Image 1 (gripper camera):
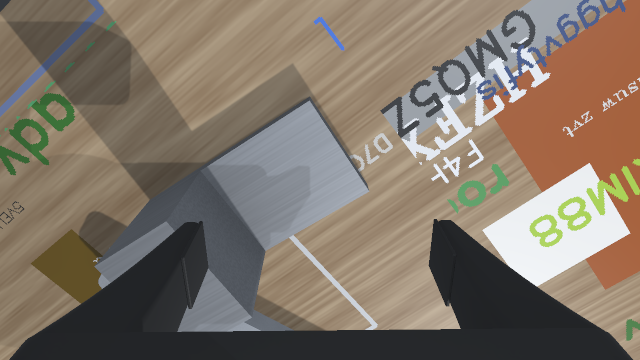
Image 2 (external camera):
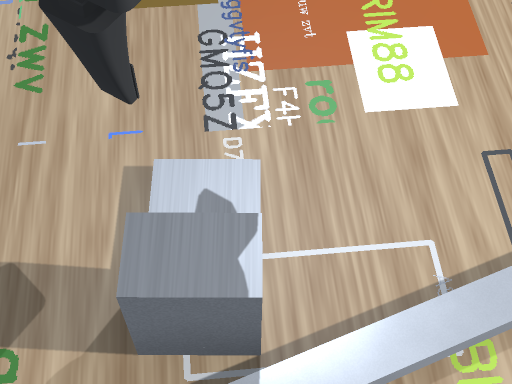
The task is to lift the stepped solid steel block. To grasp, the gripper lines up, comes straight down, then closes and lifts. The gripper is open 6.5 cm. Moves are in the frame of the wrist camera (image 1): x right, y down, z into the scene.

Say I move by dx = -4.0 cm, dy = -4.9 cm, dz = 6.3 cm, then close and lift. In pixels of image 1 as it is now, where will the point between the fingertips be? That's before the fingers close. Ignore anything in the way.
(227, 109)

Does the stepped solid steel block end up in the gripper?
No.

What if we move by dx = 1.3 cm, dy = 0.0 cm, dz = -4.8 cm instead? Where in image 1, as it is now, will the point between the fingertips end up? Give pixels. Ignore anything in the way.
(392, 285)

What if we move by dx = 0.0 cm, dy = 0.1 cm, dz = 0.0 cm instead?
(318, 245)

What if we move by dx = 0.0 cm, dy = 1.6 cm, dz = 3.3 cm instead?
(318, 272)

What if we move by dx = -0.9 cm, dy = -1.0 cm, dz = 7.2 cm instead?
(299, 197)
